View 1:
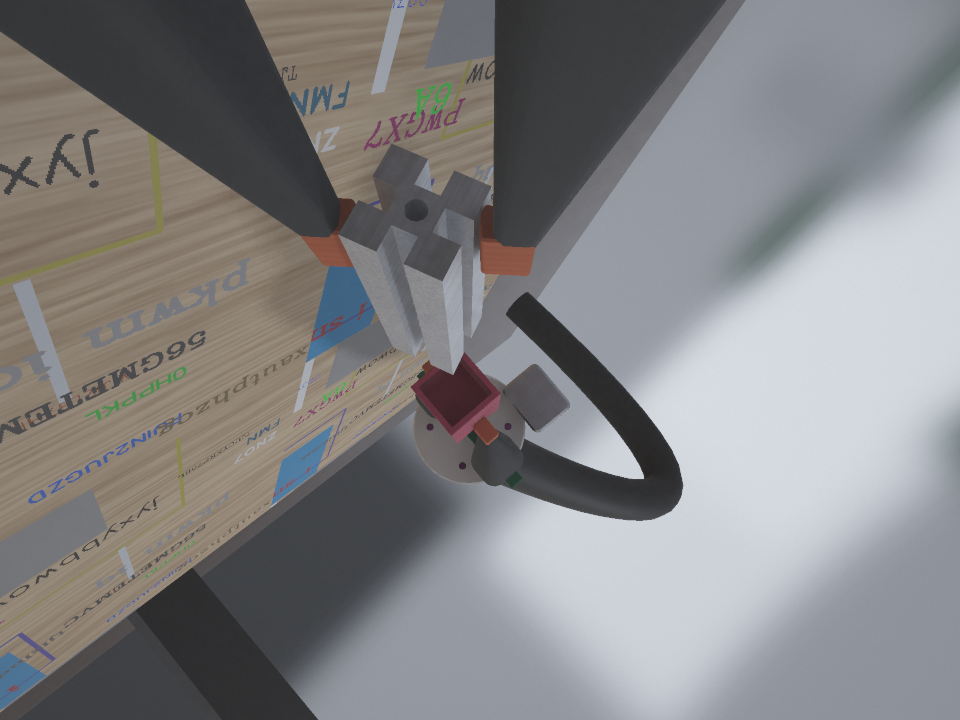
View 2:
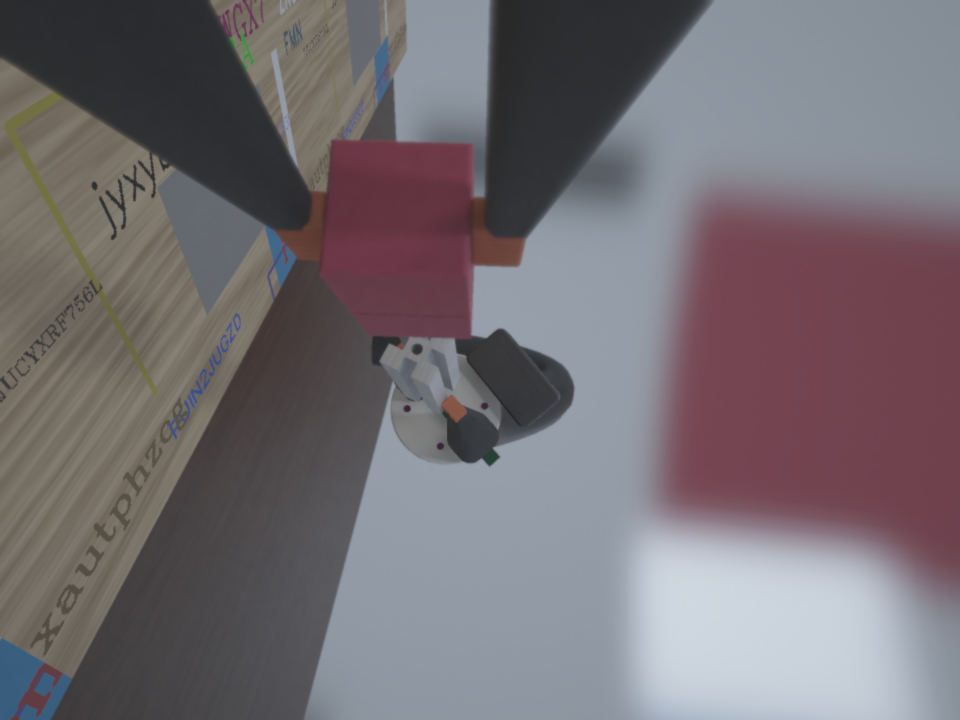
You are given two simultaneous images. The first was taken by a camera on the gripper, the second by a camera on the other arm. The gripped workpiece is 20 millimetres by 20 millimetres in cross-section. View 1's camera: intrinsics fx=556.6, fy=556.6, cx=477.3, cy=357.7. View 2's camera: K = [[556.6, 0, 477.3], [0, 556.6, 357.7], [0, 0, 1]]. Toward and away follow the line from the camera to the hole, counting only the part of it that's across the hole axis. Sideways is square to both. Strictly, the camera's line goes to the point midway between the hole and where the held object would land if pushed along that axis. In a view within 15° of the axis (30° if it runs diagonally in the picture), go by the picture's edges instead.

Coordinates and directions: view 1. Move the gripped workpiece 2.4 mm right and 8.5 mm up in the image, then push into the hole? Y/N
No. That move goes the wrong way. Twist the gripped workpiece 24.2 degrees clockwise, as seen from its tail end. Shift the gripped workpiece 2.4 mm right and 8.5 mm down in the image. Then guide it straight in.
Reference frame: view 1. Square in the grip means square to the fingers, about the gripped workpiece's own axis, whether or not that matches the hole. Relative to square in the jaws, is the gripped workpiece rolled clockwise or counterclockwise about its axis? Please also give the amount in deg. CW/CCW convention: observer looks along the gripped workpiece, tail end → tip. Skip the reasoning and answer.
21.6 degrees clockwise
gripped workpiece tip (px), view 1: [437, 331]
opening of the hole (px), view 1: [455, 390]
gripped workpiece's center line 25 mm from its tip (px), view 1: [432, 303]
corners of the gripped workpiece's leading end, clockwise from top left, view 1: [422, 290], [481, 317], [453, 374], [392, 347]
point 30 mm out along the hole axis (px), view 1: [450, 376]
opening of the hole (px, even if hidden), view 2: [423, 289]
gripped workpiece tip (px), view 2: [417, 349]
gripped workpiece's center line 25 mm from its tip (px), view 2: [423, 364]
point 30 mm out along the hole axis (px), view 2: [433, 319]
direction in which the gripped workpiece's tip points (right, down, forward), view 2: [0.00, -0.24, -0.97]
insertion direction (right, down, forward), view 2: [0.00, -0.19, -0.98]
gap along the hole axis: 58.2 mm
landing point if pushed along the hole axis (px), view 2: [391, 302]
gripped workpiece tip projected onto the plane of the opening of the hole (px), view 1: [449, 369]
